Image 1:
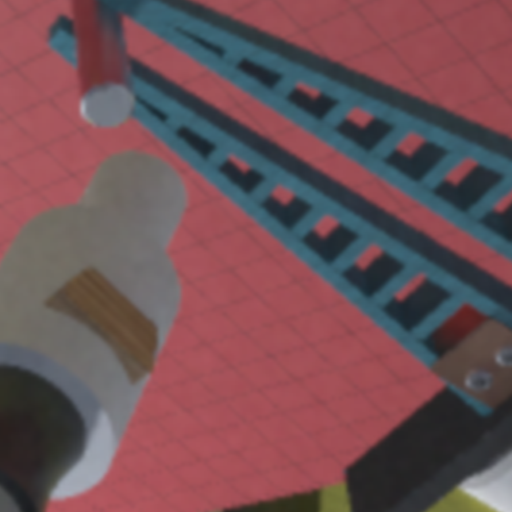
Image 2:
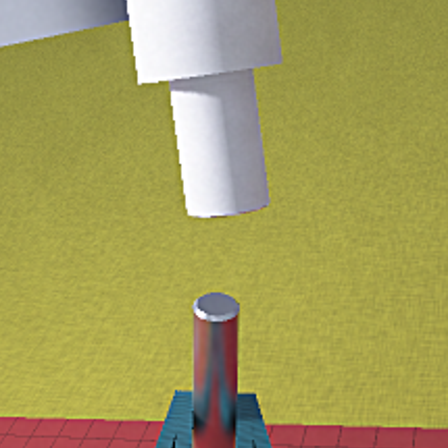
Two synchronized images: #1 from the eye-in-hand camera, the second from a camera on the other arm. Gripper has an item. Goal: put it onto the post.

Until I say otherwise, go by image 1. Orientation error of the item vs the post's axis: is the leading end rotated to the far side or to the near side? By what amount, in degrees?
far side, 7 deg

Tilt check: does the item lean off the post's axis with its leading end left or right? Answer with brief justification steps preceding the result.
Leading end at (140, 190)
50 mm back along its center line: (33, 391)
If it were straight, that would be at (173, 428)
The difference has a component of 134.0 px left
At about 7.84 px/mm, that's 134.0 / 7.84 = 17.1 mm
Its rear end leans asin(17.1 / 50) = 20° that way, so its leading end points right
Answer: right
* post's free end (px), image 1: (108, 108)
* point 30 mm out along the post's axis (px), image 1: (121, 220)
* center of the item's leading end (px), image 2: (228, 208)
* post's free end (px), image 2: (216, 303)
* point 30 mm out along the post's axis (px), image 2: (218, 165)
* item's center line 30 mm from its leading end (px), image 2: (205, 39)
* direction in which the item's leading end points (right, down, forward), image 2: [0.14, 0.98, 0.13]
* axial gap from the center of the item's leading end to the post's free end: 22.8 mm
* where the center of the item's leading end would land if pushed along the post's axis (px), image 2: (226, 312)
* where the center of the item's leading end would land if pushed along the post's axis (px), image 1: (128, 107)

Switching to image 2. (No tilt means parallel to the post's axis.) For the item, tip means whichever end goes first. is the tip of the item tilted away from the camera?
no
